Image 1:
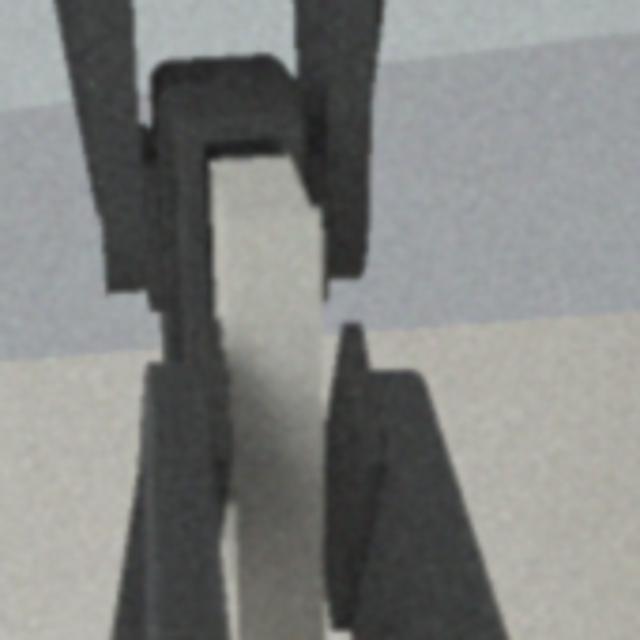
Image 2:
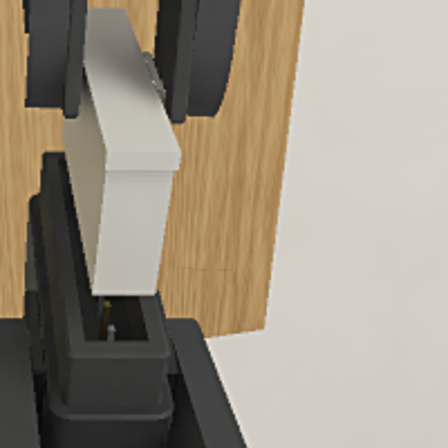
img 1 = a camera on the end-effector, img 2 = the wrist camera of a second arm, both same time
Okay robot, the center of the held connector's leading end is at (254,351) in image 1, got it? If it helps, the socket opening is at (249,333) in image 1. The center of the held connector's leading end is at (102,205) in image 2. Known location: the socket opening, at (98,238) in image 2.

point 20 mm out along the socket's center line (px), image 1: (276,413)
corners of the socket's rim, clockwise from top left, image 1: (202,141), (281,136), (292,512), (218,517)
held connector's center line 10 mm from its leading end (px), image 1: (267,399)
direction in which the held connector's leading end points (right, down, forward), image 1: [0.00, -0.33, 0.94]
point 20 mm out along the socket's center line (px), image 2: (113,100)
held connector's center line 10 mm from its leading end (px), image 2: (110,133)
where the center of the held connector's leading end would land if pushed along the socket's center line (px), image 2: (98,239)
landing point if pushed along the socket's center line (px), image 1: (248,332)

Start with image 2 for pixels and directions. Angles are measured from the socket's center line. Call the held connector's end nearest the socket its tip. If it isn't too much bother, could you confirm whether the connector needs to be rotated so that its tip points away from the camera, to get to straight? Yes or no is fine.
Yes

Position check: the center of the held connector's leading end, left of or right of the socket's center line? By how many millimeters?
0.0 mm

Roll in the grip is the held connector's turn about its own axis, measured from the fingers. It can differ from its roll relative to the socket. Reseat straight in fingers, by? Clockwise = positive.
+5°

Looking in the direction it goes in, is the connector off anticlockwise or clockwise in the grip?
anticlockwise

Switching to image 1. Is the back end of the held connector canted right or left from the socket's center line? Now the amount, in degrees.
2° left
